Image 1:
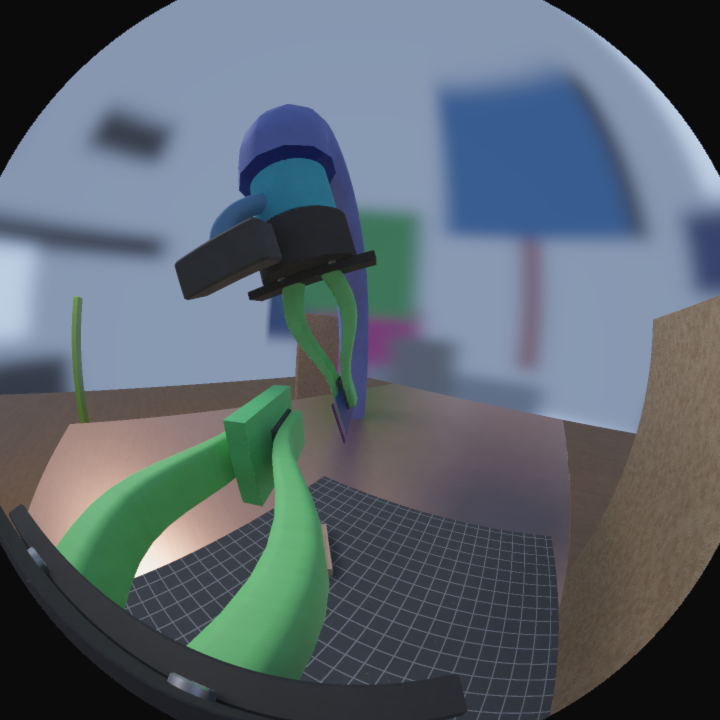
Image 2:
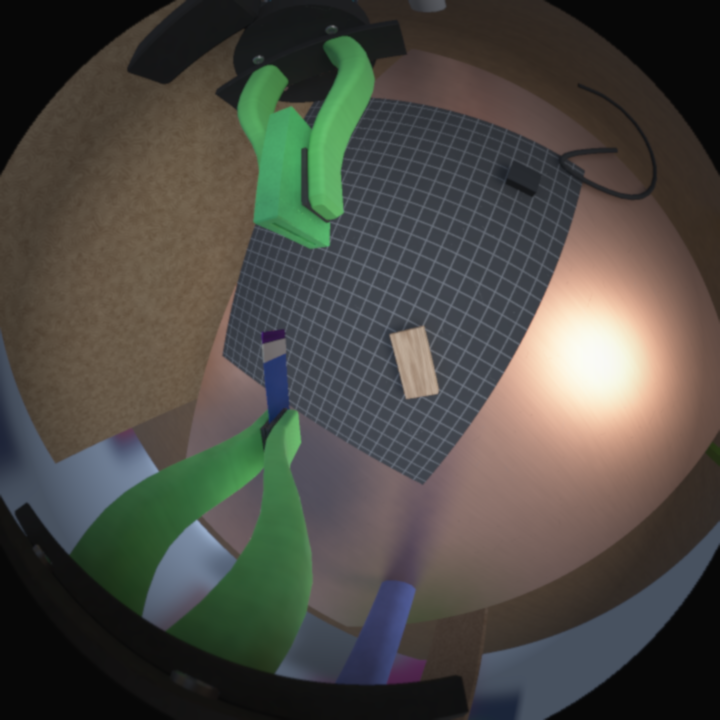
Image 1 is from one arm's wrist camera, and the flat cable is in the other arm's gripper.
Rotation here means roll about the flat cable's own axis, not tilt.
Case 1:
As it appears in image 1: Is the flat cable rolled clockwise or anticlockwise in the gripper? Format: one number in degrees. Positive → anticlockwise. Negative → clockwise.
0.0
